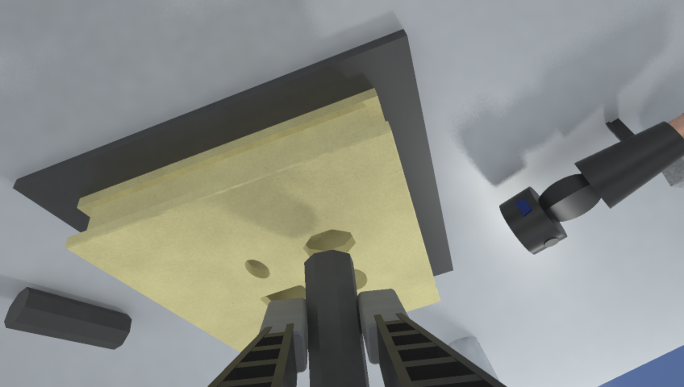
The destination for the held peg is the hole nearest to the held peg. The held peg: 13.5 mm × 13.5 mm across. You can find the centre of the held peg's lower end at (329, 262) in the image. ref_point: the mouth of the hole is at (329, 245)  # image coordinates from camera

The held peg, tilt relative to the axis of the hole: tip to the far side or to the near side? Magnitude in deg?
Near side, 2 degrees

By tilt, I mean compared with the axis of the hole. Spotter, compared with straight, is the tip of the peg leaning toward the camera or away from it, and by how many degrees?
Toward the camera, 2°

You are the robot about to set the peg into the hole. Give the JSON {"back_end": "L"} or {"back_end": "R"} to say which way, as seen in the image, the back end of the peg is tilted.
{"back_end": "L"}

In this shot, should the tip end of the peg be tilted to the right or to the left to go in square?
It should be tilted to the left.

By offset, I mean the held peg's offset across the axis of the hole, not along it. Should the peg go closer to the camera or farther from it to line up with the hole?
Farther

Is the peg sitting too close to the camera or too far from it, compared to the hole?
Too close
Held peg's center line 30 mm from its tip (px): (338, 370)
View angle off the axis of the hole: 57 degrees
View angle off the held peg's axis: 61 degrees
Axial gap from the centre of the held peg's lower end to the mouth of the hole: 0.79 cm
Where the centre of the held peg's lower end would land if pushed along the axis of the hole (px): (324, 240)
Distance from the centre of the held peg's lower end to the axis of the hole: 0.35 cm
